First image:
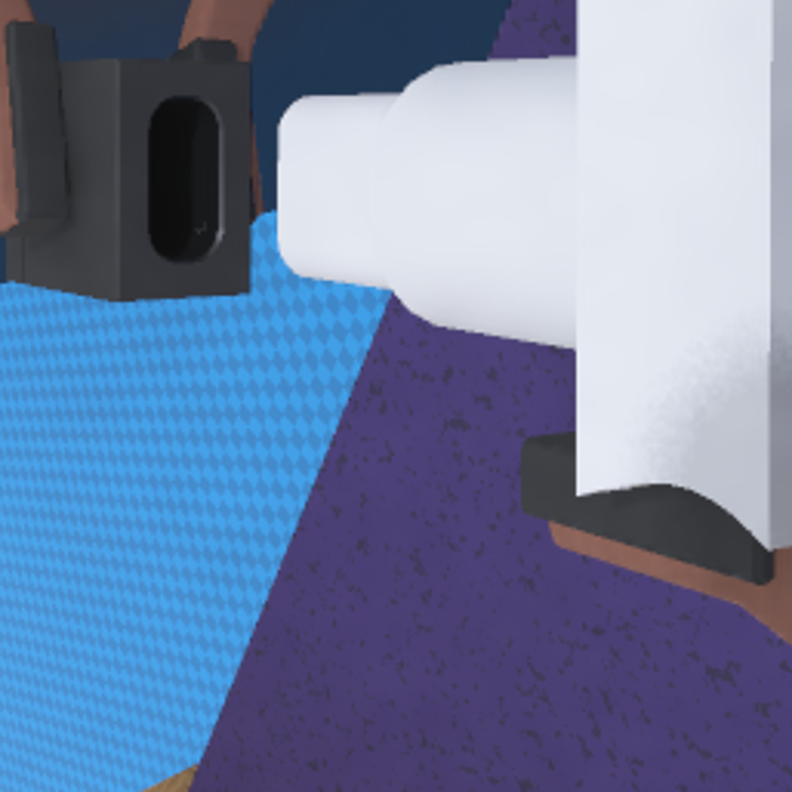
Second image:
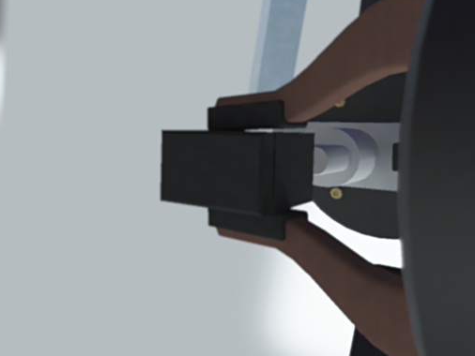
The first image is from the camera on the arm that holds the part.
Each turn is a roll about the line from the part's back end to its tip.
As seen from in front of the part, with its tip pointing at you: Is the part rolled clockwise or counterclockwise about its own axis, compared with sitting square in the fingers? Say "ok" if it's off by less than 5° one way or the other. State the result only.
ok
